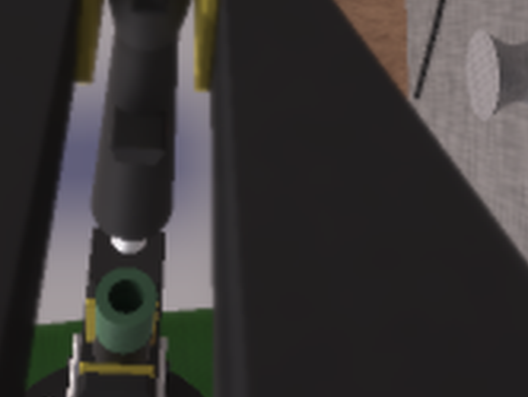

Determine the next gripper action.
It's lined up and straight, so slide it straight in.
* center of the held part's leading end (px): [129, 237]
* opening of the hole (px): [126, 296]
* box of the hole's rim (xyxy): [108, 279, 144, 313]
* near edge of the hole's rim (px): [124, 313]
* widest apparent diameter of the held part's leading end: 35 px
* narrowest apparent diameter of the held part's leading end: 33 px
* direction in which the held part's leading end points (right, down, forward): [-0.12, 0.57, 0.81]
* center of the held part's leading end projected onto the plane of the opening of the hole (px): [124, 297]
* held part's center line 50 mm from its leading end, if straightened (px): [143, 30]
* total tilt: 1°
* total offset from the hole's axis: 0 mm
